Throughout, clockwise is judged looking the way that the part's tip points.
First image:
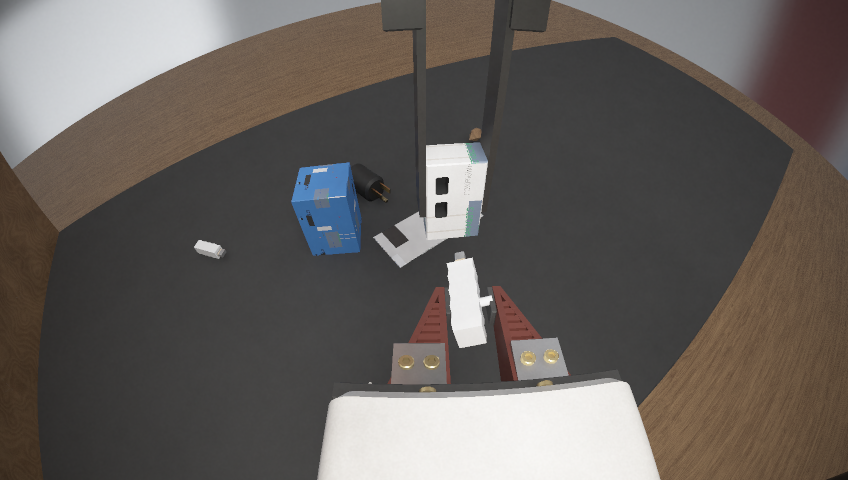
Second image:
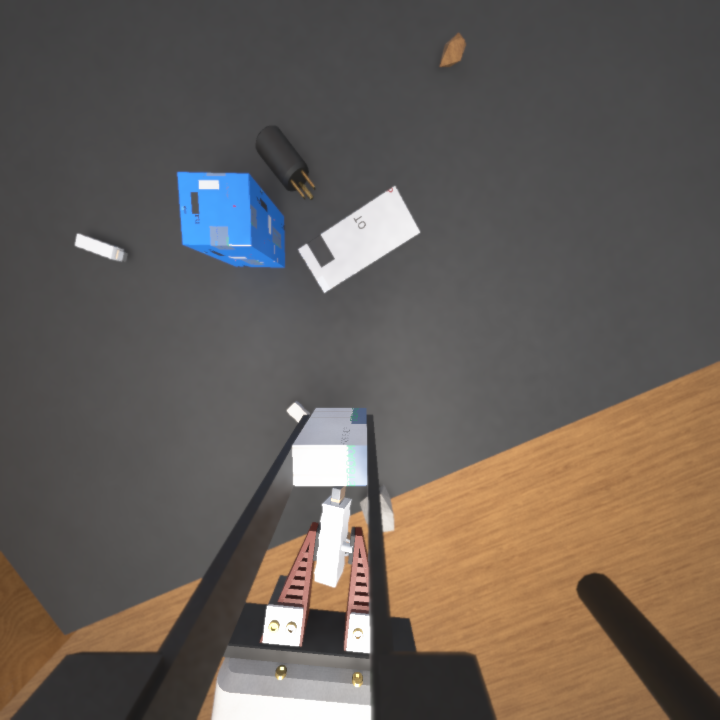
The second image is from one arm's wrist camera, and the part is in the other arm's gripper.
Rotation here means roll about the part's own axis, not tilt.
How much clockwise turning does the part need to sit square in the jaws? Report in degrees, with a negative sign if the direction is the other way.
16
